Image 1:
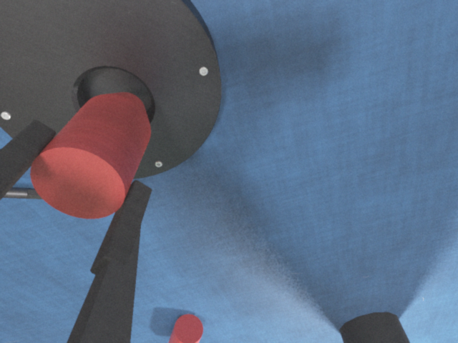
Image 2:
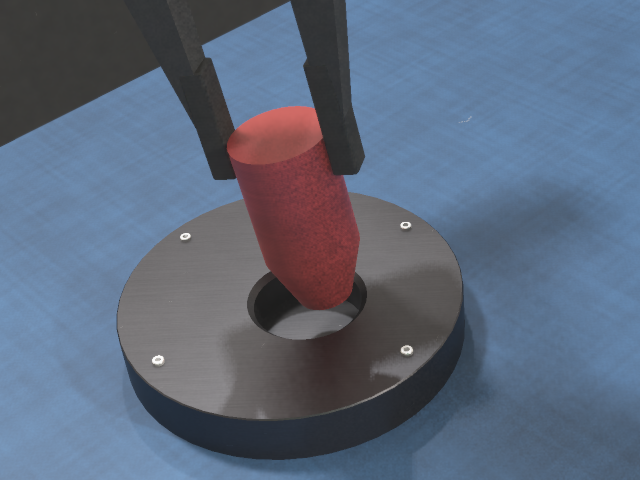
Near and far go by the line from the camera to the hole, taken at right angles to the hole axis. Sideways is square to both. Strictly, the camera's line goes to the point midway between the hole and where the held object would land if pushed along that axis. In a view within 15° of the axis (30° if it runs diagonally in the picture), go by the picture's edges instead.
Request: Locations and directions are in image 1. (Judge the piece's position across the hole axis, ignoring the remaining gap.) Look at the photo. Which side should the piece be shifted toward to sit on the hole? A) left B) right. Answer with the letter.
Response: A
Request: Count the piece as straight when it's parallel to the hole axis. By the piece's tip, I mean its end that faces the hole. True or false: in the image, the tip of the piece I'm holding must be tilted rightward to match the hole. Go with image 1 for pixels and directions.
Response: False
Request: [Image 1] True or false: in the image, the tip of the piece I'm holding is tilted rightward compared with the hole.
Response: True
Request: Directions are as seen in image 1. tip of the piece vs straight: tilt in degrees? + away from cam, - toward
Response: +2.0°
